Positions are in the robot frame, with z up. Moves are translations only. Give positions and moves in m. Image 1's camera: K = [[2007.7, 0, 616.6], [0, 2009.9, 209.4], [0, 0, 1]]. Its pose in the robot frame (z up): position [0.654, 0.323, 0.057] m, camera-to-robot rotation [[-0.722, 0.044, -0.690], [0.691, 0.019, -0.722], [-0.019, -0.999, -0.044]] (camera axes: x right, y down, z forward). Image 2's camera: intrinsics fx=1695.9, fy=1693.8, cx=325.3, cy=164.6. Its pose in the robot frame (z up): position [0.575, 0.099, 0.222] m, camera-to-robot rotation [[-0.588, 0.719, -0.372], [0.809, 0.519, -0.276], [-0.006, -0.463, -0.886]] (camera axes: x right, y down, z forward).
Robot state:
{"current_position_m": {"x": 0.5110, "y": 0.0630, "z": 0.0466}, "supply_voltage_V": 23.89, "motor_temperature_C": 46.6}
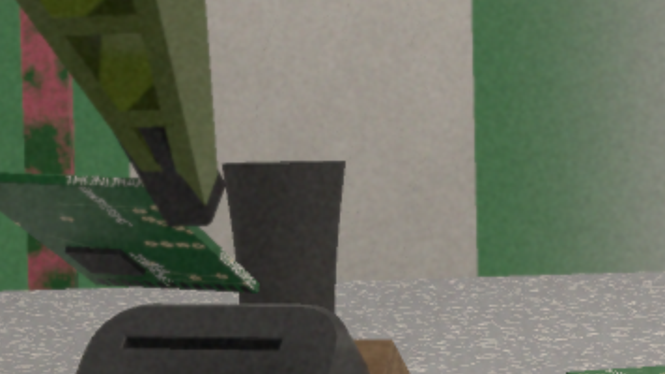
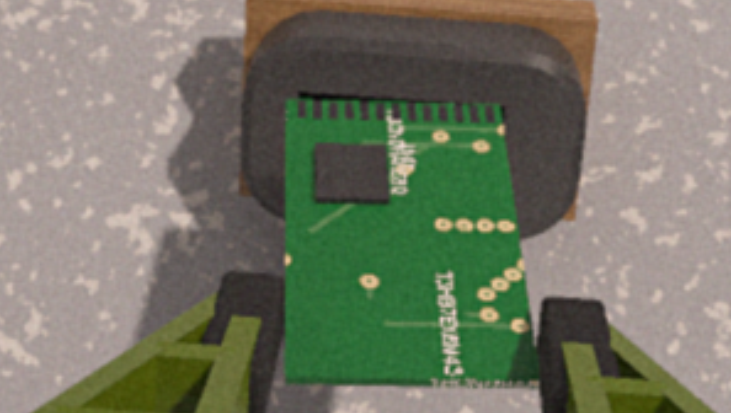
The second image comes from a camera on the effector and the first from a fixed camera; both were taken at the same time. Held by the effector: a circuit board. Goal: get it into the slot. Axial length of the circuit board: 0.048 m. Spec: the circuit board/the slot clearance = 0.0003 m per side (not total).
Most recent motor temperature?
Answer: 46.6 C

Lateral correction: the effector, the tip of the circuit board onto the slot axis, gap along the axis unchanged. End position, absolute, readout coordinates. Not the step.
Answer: {"x": 0.5127, "y": 0.0651, "z": 0.0435}
